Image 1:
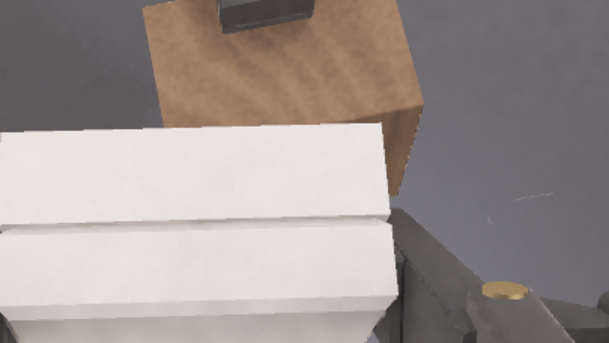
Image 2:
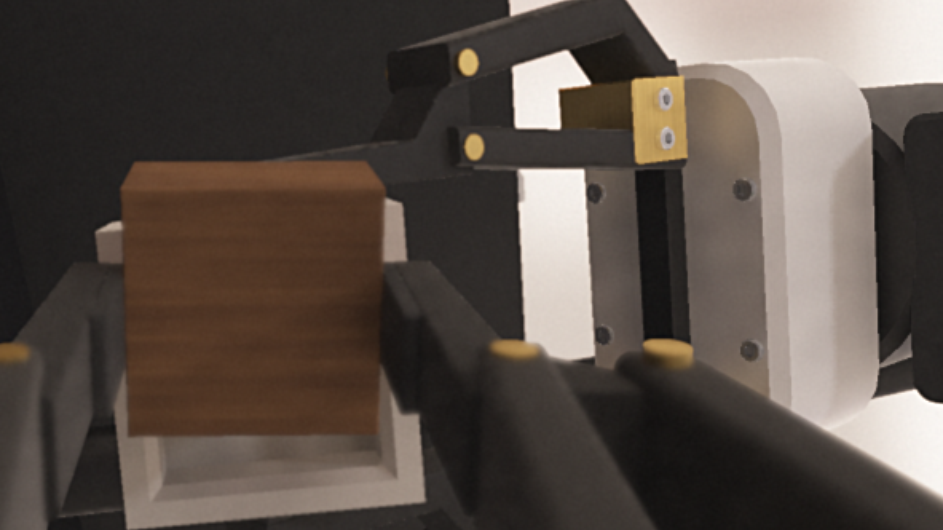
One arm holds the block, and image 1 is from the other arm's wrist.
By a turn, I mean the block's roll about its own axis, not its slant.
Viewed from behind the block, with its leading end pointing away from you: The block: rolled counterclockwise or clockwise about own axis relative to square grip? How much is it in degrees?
0 degrees
